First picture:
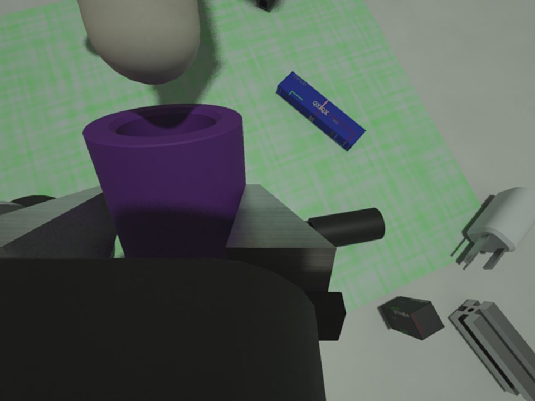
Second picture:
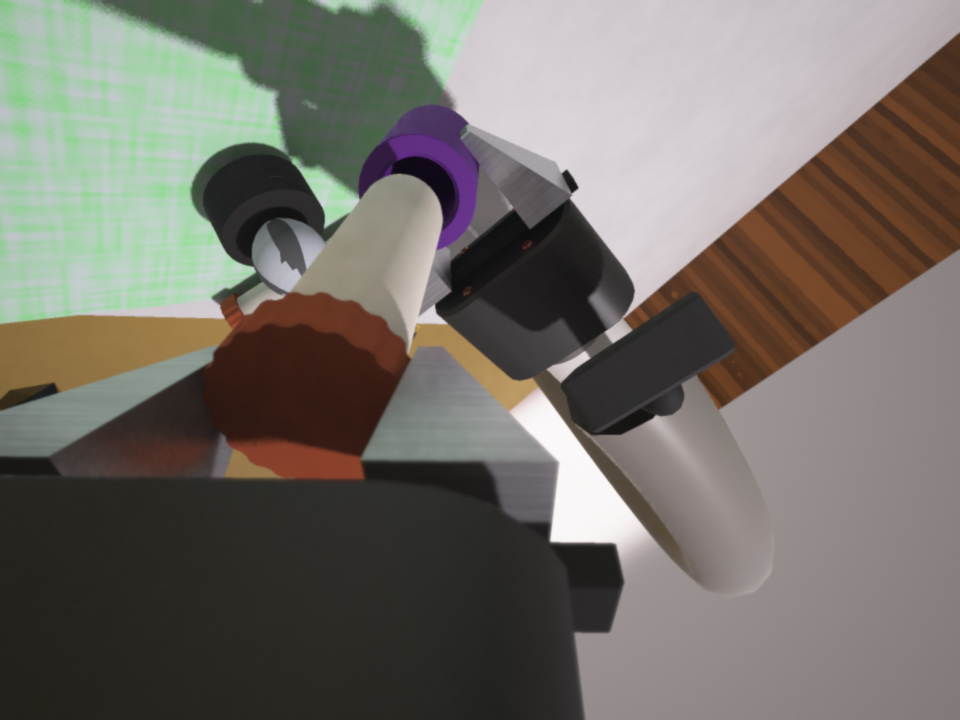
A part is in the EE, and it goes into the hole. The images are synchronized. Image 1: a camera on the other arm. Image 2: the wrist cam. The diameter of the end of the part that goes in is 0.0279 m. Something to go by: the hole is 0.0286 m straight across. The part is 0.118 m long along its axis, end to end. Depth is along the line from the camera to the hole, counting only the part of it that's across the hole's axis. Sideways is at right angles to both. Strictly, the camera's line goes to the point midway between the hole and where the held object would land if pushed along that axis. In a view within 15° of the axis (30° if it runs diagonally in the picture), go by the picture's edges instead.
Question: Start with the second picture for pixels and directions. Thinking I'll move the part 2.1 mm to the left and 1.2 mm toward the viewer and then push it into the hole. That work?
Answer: Not yet. That move goes the wrong way. Shift the part 2.1 mm to the right and 1.2 mm toward the viewer. Then guide it straight in.
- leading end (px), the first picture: (155, 83)
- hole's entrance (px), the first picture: (167, 119)
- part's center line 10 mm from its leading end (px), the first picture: (148, 43)
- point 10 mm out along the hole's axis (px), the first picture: (160, 83)
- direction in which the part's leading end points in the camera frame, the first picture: [0.00, 0.87, 0.50]
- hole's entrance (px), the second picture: (417, 196)
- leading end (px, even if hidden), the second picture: (407, 205)
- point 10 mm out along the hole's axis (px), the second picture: (413, 205)
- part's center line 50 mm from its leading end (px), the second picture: (381, 258)
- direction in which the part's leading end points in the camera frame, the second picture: [0.03, -0.55, 0.84]
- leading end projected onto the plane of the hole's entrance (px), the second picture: (410, 197)
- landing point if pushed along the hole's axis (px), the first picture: (162, 118)
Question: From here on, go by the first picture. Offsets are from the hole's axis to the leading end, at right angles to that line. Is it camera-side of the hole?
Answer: No.
